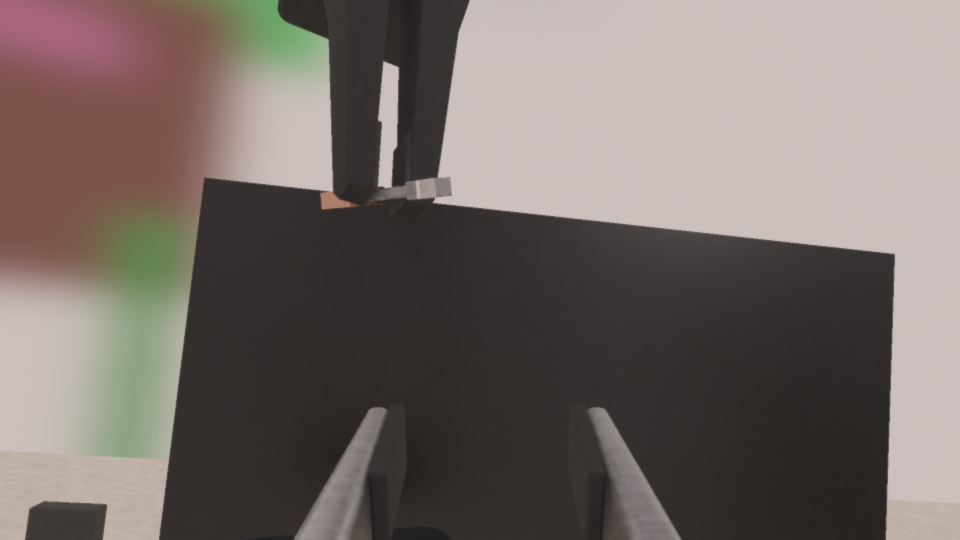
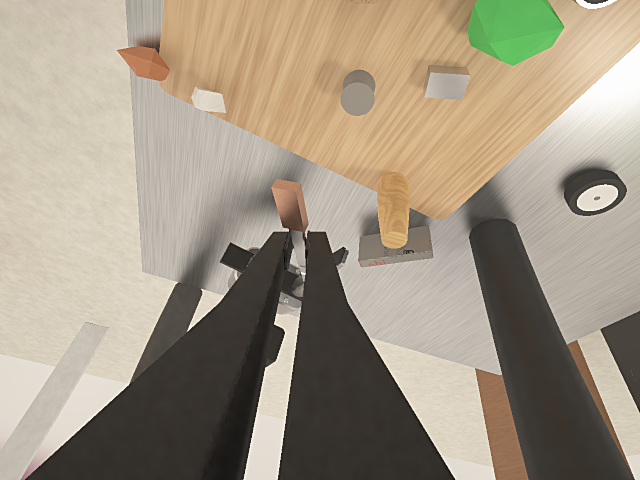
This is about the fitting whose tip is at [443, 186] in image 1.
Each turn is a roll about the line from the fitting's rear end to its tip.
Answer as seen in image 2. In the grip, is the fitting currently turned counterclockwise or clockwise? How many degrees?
clockwise, 20°

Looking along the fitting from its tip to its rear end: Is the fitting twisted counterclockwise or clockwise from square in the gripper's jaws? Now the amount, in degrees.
counterclockwise, 20°

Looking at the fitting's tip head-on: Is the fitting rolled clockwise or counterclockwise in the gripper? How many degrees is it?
counterclockwise, 20°
